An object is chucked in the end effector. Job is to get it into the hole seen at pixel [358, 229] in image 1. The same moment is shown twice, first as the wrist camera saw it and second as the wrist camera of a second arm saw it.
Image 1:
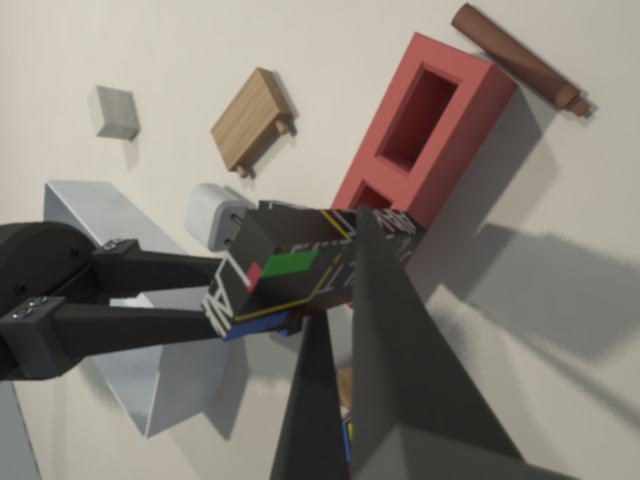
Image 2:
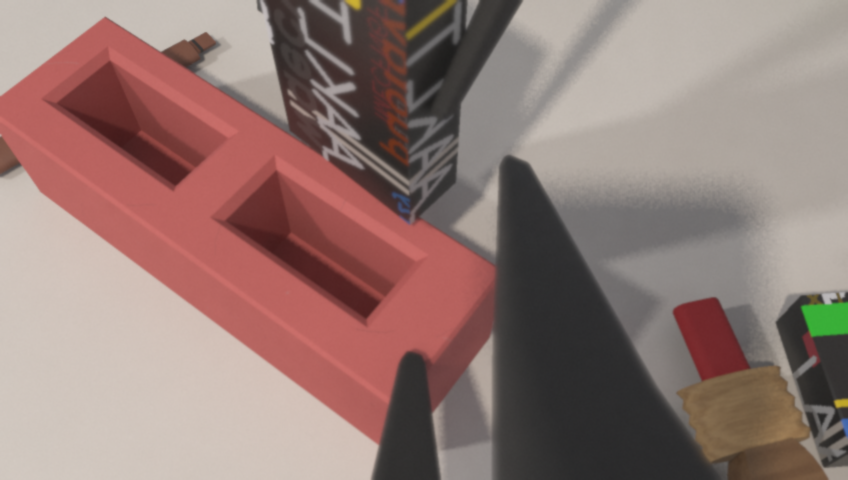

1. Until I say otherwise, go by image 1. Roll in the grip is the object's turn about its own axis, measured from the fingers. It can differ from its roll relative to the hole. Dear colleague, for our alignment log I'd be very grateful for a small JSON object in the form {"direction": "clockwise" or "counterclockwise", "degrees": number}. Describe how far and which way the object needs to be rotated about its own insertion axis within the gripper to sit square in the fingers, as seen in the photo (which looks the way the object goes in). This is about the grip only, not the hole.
{"direction": "counterclockwise", "degrees": 6}
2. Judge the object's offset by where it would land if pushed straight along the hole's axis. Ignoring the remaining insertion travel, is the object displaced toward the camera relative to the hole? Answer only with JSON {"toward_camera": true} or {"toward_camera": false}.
{"toward_camera": true}
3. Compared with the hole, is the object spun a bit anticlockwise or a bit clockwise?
clockwise
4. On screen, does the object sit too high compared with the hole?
No
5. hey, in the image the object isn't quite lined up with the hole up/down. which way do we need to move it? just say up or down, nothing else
up
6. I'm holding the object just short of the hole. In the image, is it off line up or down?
down
